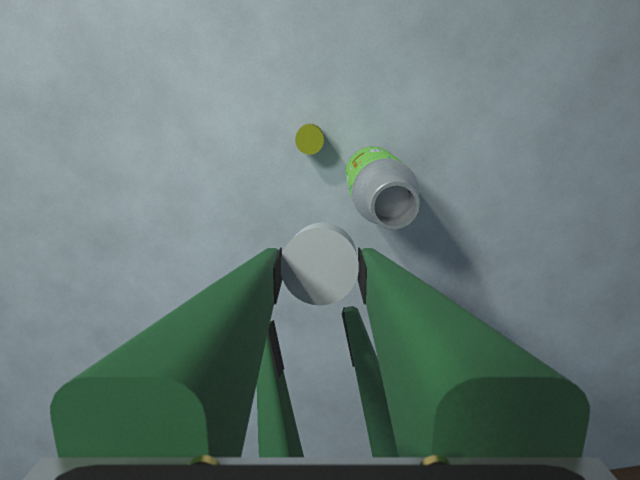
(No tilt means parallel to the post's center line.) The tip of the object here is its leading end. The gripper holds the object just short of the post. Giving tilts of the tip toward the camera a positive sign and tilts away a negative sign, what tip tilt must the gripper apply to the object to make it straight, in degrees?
+12°

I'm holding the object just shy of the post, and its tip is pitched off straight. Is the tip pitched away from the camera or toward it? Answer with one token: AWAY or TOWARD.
AWAY

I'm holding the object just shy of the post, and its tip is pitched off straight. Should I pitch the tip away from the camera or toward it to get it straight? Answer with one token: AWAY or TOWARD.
TOWARD

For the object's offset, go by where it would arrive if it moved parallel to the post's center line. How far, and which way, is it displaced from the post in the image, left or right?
43.4 mm left

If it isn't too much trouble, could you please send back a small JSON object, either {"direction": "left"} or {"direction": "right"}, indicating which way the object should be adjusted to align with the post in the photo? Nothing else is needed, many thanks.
{"direction": "right"}

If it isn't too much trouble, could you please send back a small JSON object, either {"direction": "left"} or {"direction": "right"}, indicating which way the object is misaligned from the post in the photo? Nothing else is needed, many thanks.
{"direction": "left"}

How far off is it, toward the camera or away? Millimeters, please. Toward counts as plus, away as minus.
-6.4 mm

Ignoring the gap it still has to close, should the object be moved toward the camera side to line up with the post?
Yes
